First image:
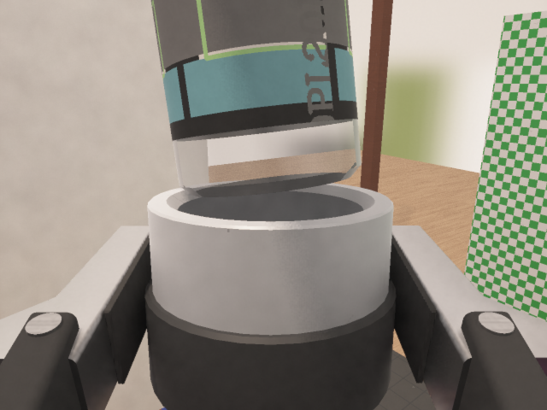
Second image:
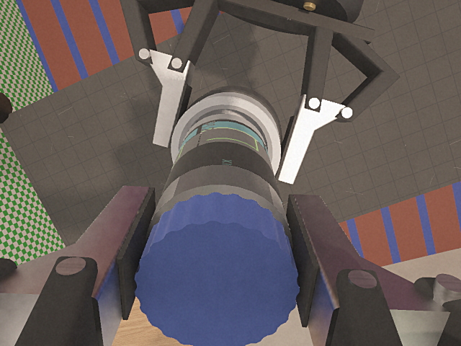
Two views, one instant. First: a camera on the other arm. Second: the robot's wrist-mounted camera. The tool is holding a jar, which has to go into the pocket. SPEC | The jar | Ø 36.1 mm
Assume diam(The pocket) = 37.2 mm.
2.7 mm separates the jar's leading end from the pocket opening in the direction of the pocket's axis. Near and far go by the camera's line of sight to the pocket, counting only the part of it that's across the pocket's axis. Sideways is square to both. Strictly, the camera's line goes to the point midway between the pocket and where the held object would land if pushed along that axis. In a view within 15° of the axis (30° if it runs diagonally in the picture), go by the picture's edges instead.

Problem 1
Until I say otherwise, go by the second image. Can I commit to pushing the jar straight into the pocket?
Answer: No. Tilt the jar's back end 7° to the left and 2° nearer to the camera, pivoting on its leading end. Then push it straight in.
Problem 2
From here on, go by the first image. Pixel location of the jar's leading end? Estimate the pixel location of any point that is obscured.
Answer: (271,183)
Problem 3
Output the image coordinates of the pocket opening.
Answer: (270,196)
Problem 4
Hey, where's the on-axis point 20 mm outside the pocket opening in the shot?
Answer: (270,95)
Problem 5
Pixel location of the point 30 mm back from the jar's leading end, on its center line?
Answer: (253,28)
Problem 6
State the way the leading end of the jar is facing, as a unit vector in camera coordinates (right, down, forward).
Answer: [0.12, 0.98, 0.15]
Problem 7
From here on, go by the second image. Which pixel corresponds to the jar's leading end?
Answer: (223,154)
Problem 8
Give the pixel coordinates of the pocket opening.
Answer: (225,152)
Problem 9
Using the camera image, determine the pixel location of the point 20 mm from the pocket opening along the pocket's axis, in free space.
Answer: (218,166)
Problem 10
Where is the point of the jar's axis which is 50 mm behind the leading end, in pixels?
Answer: (220,213)
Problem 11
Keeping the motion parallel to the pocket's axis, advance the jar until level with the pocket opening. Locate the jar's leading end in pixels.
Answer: (224,152)
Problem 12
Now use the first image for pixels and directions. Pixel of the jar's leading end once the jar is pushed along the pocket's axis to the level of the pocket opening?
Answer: (271,196)
